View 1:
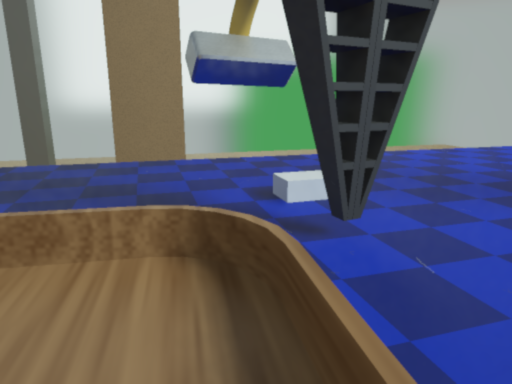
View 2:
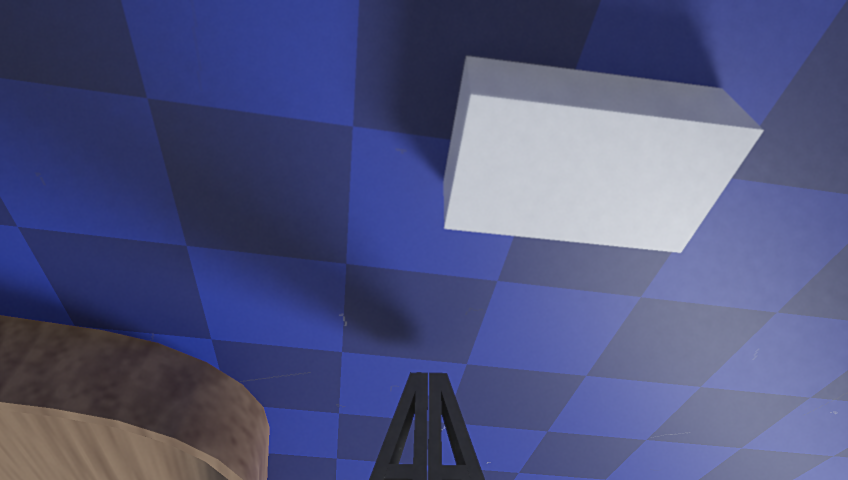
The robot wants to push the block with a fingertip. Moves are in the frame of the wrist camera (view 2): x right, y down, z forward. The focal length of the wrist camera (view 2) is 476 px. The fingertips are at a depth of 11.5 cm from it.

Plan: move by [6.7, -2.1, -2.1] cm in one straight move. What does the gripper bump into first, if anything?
Nothing

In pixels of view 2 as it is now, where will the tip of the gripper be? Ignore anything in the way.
[767, 307]

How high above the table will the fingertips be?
0.8 cm

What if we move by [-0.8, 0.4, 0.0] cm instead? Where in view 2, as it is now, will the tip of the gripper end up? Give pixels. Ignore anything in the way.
[394, 398]

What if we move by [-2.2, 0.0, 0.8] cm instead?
[341, 372]
